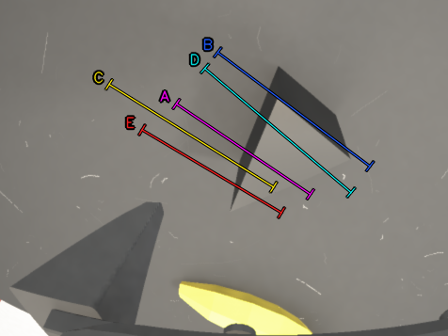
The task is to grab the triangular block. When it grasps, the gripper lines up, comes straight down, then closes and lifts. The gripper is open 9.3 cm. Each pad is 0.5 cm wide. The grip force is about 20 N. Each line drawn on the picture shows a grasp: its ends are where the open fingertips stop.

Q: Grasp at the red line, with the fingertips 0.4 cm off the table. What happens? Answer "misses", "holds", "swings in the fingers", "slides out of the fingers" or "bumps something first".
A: misses
